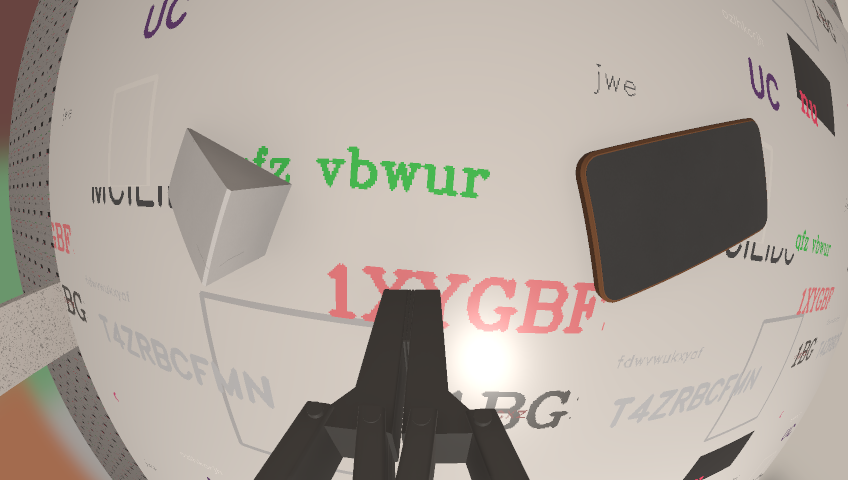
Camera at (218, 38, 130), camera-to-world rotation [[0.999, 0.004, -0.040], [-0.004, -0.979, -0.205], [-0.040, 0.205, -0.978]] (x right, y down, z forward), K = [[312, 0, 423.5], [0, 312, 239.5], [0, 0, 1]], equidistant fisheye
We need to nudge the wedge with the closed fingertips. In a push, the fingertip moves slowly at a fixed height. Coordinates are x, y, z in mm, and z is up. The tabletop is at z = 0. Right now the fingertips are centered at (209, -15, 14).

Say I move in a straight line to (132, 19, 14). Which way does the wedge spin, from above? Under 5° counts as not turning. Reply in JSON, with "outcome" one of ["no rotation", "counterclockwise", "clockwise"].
{"outcome": "clockwise"}

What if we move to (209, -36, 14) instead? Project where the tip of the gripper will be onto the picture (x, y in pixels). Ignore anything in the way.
(413, 353)

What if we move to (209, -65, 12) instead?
(415, 400)
